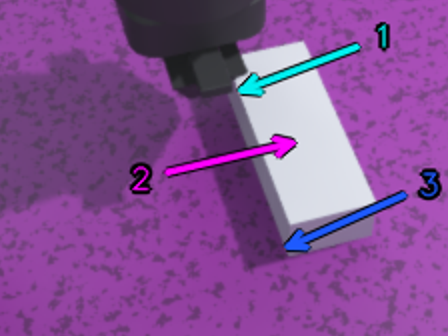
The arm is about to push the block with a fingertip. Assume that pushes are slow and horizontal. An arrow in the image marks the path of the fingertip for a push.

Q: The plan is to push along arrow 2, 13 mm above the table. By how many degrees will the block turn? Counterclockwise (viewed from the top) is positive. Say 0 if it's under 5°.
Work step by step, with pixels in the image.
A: The push goes from [167, 172] to [292, 142].
In the image, it goes mostly right.
The center of mass is at [296, 143].
The push's line passes through the center of mass.
Pushing right, through the center of mass, slides it with almost no turn.
Answer: 0
